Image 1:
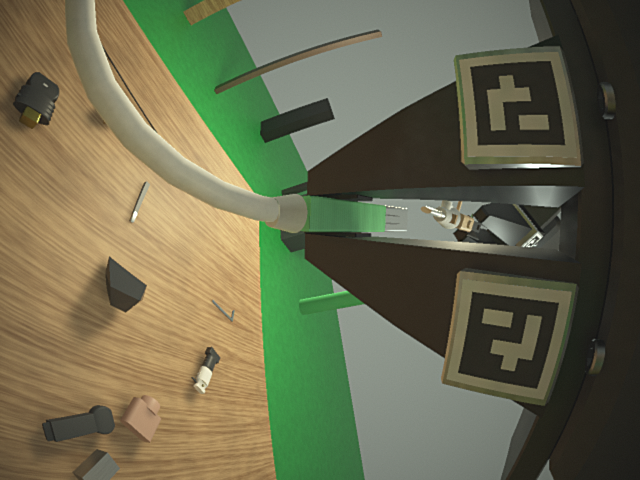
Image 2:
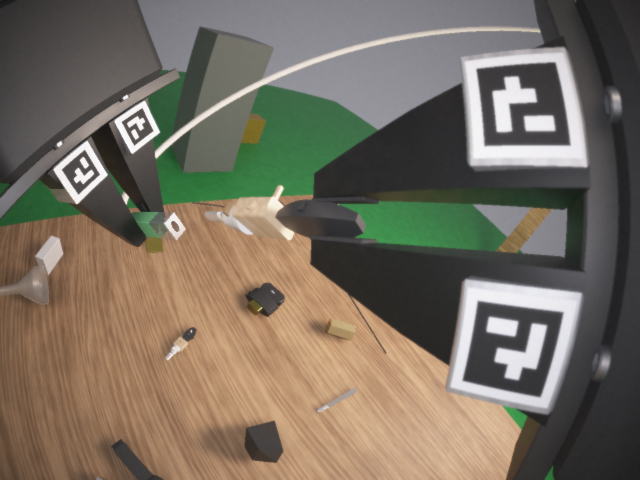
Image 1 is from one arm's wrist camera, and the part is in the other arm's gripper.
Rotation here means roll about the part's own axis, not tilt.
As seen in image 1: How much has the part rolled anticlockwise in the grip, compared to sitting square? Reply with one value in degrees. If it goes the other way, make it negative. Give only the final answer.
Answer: 31
